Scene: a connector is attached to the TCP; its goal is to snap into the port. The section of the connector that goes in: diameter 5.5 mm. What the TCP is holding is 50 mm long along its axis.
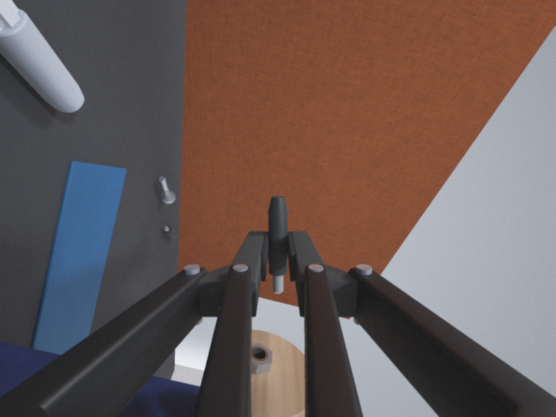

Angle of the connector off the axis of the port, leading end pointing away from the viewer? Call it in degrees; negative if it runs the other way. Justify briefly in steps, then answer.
Leading end at (277, 291)
30 mm back along its center line: (277, 236)
If it were straight, that would be at (293, 238)
The difference has a component of 0.8 px toward the viewer
At about 0.54 px/mm, that's 0.8 / 0.54 = 1.5 mm
Its rear end leans asin(1.5 / 30) = 3° that way, so its leading end points away from the viewer
So: +3
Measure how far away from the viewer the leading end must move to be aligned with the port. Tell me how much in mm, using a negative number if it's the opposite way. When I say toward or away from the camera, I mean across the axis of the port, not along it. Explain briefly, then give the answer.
Leading end at (277, 291), port at (258, 353)
Gap along the axis ≈ 11.0 mm
Pushed straight in, it lands at (272, 310)
Its miss has a component of 44.3 px away from the viewer
Scale that way ≈ 1.32 px/mm
Offset = 44.3 / 1.32 = 33.6 mm
So: -33.6
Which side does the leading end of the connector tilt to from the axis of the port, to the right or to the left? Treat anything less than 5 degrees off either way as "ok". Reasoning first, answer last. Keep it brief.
Leading end at (277, 291)
30 mm back along its center line: (277, 236)
If it were straight, that would be at (293, 238)
The difference has a component of 15.2 px to the left
At about 2.01 px/mm, that's 15.2 / 2.01 = 7.6 mm
Its rear end leans asin(7.6 / 30) = 15° that way, so its leading end points to the right
So: Right
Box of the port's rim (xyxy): [251, 348, 265, 359]
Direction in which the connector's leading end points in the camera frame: [0.00, 0.98, 0.19]
